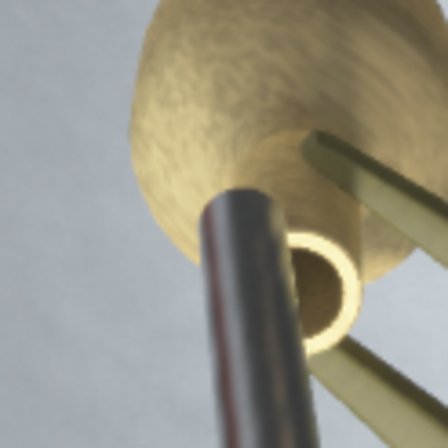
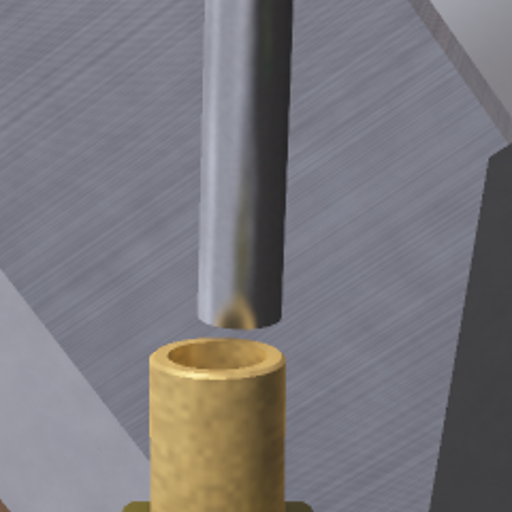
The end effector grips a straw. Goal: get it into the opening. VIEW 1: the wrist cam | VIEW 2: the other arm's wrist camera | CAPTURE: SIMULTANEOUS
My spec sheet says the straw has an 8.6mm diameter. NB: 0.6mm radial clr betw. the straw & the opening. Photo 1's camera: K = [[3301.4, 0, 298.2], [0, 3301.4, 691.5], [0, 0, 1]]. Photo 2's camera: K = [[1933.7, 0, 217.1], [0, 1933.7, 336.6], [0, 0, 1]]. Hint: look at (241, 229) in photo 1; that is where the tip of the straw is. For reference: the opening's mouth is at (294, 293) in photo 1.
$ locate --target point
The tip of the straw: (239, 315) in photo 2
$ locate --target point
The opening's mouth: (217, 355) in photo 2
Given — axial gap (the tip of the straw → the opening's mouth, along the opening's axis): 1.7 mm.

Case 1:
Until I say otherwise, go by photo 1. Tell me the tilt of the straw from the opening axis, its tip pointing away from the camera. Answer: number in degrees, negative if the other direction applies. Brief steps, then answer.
Tip at (241, 229)
30 mm back along its center line: (256, 349)
If it were straight, that would be at (234, 342)
The difference has a component of 5.8 px away from the camera
At about 10.62 px/mm, that's 5.8 / 10.62 = 0.5 mm
Its tail end leans asin(0.5 / 30) = 1° that way, so its tip points toward the camera
Final answer: -1
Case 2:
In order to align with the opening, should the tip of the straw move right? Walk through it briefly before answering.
Tip at (241, 229), opening at (294, 293)
Gap along the axis ≈ 1.7 mm
Pushed straight in, it lands at (242, 223)
Its miss has a component of 55.8 px left
Scale that way ≈ 10.29 px/mm
Offset = 55.8 / 10.29 = 5.4 mm
Final answer: yes
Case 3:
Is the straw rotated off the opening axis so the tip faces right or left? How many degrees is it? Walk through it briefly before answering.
Tip at (241, 229)
30 mm back along its center line: (256, 349)
If it were straight, that would be at (234, 342)
The difference has a component of 22.5 px right
At about 11.34 px/mm, that's 22.5 / 11.34 = 2.0 mm
Its tail end leans asin(2.0 / 30) = 4° that way, so its tip points left
Final answer: left, 4°
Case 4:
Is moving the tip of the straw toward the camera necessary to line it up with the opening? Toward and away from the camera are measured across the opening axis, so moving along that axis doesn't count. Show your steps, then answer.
Photo 1: tip at (241, 229), opening at (294, 293)
Photo 2: tip at (239, 315), opening at (217, 355)
Let g be the gap along the axis, d the offset away from photo 1's camera, and s the offset to the right in photo 1
s ≈ -5.4 mm
In photo 1 it looks -6.1 mm out along the axis: 0.35 g + 0.94 d + 0.02 s = -6.1
In photo 2 it looks 4.0 mm out along the axis: 0.96 g - 0.17 d - 0.22 s = 4.0
Solving: g = 1.7 mm, d = -7.0 mm
Final answer: no
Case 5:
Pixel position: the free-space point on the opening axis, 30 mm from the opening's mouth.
(292, 411)
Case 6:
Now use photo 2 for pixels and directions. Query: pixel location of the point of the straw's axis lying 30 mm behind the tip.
(248, 21)
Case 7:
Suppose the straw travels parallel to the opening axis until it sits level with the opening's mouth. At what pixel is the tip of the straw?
(239, 331)
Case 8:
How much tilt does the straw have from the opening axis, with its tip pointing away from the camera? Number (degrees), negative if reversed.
4
